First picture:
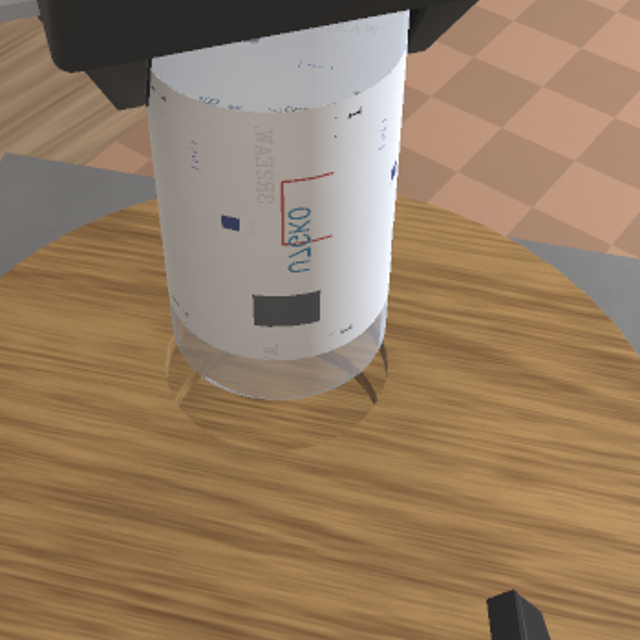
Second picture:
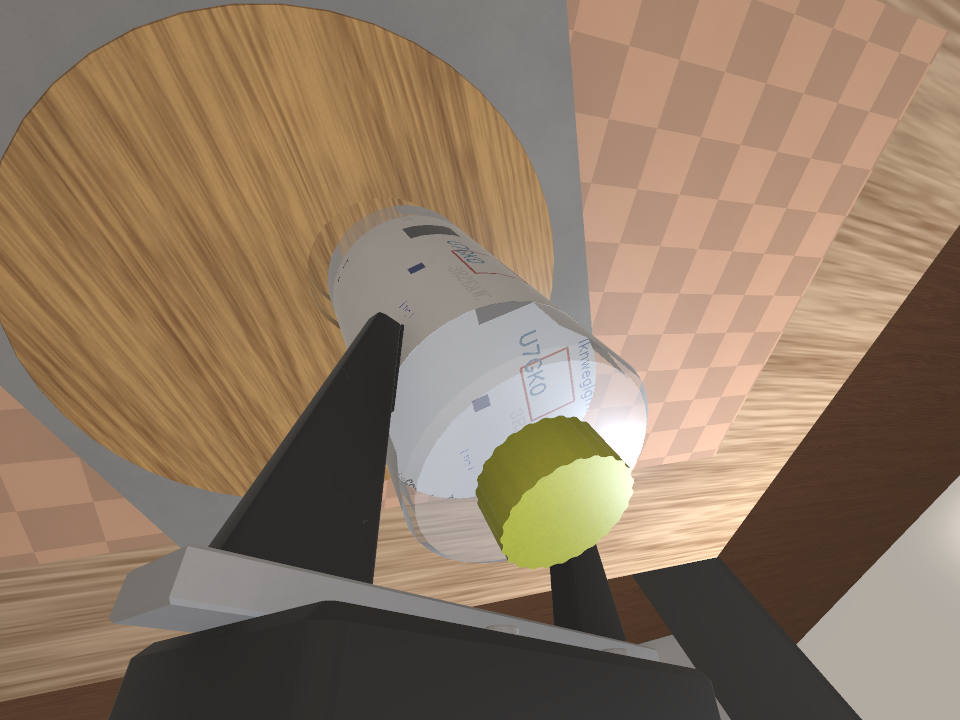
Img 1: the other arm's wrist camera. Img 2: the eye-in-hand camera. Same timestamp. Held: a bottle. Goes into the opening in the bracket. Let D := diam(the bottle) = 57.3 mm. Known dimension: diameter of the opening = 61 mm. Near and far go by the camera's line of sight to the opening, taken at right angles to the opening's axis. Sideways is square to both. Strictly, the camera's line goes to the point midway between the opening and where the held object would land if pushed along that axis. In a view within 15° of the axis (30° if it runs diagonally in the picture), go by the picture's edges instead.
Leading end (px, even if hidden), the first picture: (279, 324)
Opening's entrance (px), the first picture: (276, 360)
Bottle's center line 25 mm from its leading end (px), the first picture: (277, 255)
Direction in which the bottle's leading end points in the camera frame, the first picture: [0.02, 0.66, 0.75]
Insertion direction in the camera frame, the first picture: [0.00, 0.62, 0.78]
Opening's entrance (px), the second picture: (386, 274)
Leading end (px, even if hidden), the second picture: (402, 278)
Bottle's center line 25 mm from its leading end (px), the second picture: (420, 304)
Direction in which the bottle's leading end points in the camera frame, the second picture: [-0.38, -0.49, 0.78]
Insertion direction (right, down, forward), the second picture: [-0.35, -0.52, 0.78]
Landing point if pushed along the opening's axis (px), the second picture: (397, 269)
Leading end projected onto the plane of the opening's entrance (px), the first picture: (279, 347)

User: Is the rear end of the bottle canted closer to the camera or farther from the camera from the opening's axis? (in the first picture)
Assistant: Farther

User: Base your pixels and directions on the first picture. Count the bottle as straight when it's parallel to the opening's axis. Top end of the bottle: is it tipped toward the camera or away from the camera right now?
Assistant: away

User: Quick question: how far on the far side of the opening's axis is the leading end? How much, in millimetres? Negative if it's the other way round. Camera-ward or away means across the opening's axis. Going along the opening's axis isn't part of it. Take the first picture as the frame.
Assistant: 4.9

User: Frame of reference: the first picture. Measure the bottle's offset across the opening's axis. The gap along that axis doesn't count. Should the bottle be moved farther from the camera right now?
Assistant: No

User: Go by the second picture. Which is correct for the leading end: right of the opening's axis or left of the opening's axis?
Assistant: Right
